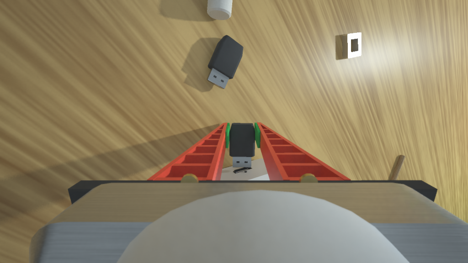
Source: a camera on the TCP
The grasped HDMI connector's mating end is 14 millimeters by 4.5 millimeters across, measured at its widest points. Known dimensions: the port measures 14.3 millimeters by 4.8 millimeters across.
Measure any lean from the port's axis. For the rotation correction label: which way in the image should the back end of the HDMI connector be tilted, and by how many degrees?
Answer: Left, 4°

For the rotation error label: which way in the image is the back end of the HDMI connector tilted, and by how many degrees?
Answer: Right, 4°

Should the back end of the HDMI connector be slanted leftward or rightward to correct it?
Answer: It should be slanted leftward.

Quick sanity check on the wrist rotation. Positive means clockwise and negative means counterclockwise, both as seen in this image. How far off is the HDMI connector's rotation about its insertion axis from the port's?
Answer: 30°
